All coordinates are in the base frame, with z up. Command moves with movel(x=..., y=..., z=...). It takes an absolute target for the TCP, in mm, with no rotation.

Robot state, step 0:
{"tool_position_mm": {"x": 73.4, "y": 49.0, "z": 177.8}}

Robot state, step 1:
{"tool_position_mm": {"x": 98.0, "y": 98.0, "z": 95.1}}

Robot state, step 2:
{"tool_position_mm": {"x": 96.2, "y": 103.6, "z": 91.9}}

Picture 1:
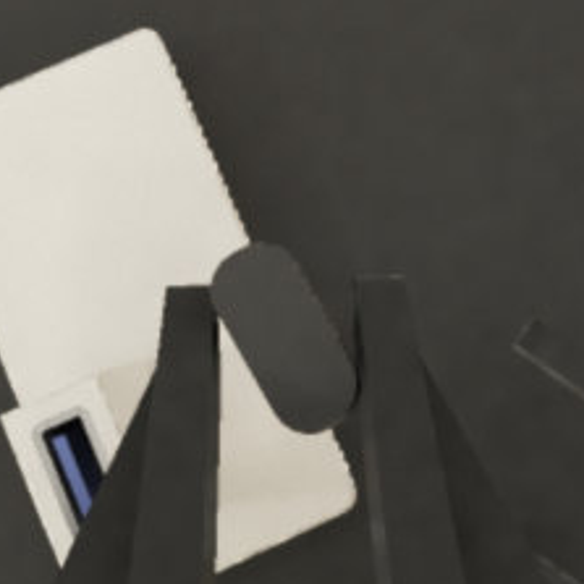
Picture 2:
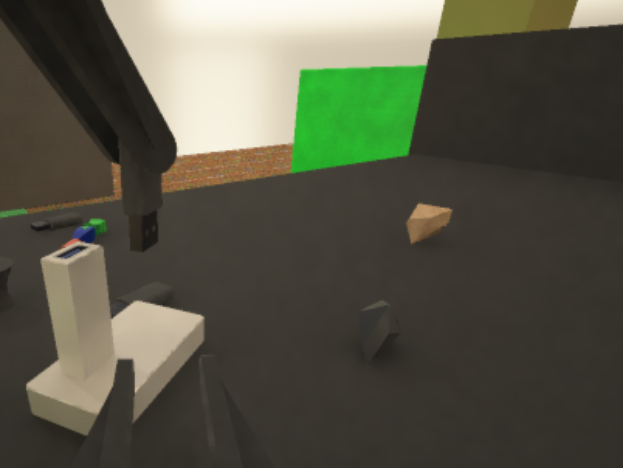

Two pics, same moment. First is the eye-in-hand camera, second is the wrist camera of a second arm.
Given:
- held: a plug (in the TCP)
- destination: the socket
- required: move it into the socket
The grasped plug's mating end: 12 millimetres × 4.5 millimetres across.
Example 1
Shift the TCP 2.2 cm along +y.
movel(x=96.2, y=125.6, z=91.9)
